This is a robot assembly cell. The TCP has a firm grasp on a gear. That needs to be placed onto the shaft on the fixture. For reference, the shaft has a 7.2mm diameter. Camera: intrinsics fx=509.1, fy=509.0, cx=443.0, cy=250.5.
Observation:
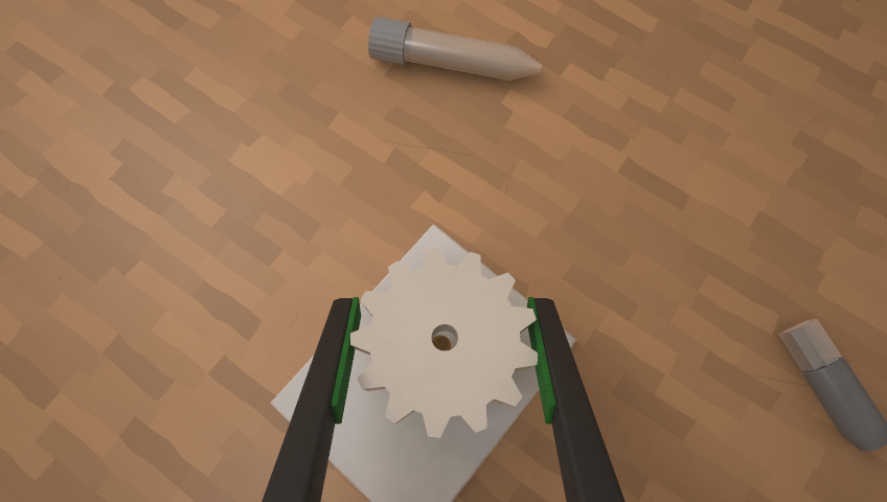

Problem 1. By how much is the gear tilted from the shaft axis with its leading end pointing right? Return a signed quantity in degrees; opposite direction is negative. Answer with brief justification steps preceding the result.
Leading end at x=444, y=343
10 mm back along its center line: x=444, y=338
If it were straight, that would be at x=444, y=339
The difference has a component of 0.1 px right
At about 3.39 px/mm, that's 0.1 / 3.39 = 0.0 mm
Its rear end leans asin(0.0 / 10) = 0° that way
So: 0
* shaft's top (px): x=440, y=345
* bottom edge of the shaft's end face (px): x=440, y=353
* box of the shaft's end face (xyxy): [432, 337, 447, 353]
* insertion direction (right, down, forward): [0.00, 0.29, 0.96]
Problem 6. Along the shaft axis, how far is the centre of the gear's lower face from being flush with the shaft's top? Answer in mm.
Hard to tell from nearly end-on: roughly 4 to 22 mm. A side view would help.
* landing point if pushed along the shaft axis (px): x=444, y=346
